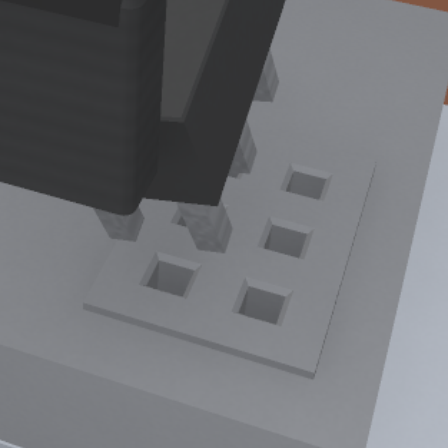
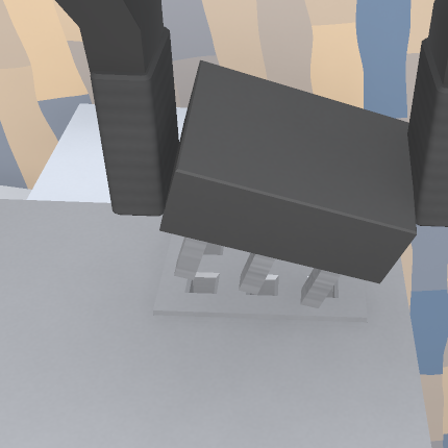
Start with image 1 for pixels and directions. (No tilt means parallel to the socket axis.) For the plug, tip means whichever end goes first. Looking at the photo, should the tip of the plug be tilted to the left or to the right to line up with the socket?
To the left.

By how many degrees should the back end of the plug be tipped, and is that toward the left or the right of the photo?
17°, toward the right.

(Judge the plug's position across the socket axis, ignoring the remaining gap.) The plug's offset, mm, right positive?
-6.9 mm

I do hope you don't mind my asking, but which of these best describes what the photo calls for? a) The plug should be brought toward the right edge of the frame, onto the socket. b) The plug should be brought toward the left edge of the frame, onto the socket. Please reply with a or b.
a

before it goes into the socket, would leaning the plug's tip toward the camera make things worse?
no

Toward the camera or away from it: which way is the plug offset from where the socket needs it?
Away

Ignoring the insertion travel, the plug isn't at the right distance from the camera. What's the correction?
Bring it closer to the camera.

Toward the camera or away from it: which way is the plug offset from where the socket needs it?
Away
